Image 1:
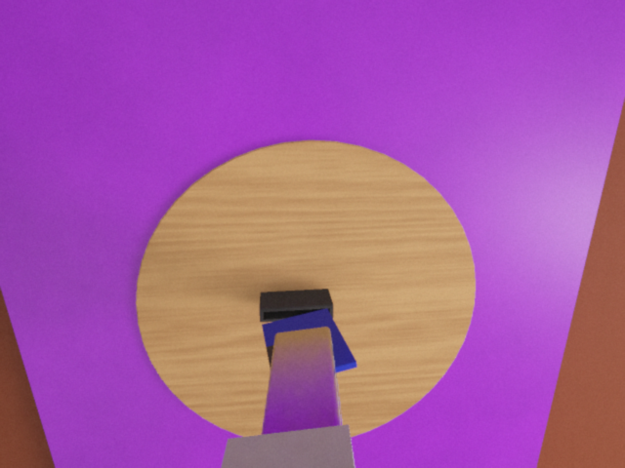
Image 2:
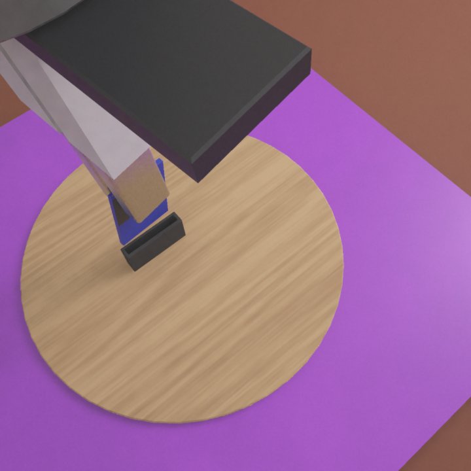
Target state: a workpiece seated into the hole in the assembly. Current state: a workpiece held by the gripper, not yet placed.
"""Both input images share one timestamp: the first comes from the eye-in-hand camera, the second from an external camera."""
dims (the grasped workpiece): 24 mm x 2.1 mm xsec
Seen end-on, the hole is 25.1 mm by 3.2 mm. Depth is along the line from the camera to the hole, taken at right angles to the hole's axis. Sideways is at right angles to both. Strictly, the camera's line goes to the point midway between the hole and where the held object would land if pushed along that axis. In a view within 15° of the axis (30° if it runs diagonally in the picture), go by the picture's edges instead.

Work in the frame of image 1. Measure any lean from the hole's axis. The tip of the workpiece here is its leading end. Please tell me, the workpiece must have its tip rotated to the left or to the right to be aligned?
To the right.
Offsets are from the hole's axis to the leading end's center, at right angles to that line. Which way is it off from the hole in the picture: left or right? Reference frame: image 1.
Left
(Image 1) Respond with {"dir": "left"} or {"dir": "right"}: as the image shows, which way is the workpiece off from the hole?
{"dir": "left"}
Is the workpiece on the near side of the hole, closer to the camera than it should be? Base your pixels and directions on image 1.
Yes
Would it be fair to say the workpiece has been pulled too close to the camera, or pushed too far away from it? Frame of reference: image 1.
pulled
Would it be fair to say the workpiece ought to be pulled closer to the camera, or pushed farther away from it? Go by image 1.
pushed
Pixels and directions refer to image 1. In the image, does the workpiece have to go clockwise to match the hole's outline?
Yes.
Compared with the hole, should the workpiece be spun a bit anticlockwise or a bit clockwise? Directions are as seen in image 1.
clockwise
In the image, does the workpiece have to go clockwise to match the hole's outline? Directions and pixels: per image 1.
Yes.
